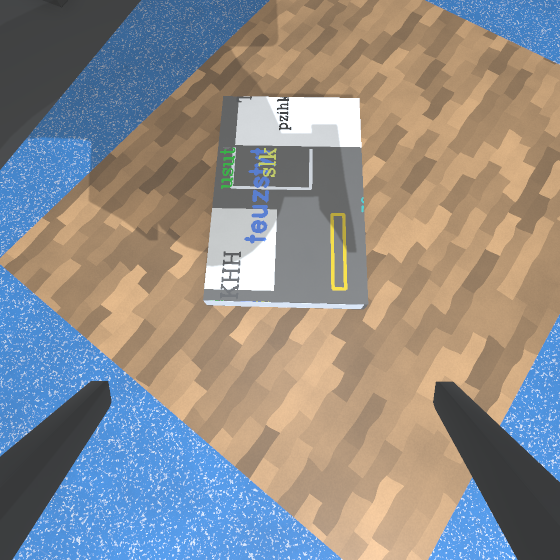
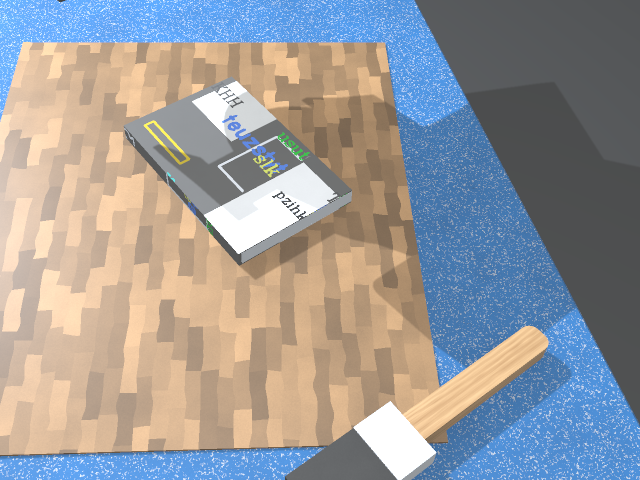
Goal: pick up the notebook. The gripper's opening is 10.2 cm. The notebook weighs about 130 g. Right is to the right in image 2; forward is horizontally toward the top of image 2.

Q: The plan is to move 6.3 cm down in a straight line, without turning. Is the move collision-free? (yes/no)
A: yes
